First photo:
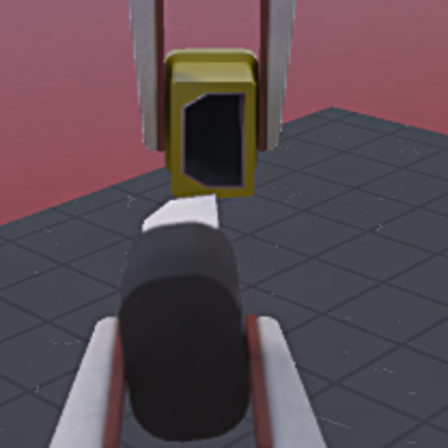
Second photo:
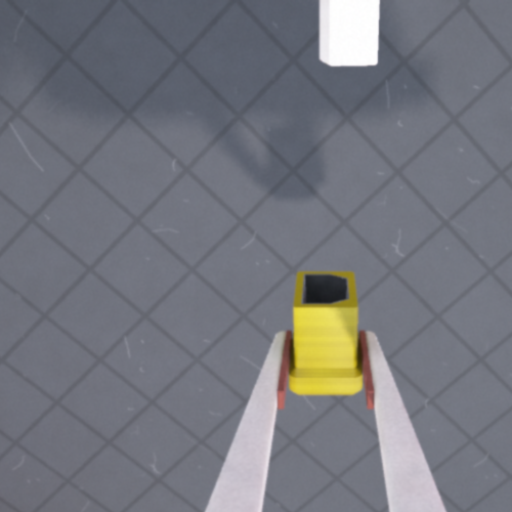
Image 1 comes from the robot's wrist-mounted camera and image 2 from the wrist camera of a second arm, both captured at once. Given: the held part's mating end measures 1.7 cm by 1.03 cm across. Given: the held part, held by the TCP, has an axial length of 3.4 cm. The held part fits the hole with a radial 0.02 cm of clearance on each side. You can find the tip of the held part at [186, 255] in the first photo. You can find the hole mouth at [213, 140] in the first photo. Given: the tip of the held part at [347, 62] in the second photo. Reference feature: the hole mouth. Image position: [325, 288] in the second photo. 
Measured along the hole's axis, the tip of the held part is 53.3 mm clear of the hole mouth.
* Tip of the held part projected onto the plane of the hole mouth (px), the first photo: [186, 151]
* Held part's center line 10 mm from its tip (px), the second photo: [348, 13]

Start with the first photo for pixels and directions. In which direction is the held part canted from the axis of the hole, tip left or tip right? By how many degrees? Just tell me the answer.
0°
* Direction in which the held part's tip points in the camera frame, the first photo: [-0.01, -0.29, 0.96]
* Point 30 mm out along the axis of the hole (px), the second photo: [325, 169]
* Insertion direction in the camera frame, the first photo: [-0.01, -0.28, 0.96]

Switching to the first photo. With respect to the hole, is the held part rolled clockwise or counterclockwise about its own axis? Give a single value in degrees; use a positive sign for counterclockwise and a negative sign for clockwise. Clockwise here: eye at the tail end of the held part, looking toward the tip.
7
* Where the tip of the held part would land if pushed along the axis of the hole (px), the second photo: [345, 285]
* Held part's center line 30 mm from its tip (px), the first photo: [184, 345]

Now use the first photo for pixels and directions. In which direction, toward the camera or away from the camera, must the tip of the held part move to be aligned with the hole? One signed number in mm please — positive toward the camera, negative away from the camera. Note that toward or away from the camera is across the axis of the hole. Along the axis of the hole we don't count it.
1.8

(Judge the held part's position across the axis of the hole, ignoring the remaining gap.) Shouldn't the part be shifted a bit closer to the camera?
Yes

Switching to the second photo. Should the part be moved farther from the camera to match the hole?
No

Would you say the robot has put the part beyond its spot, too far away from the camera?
Yes
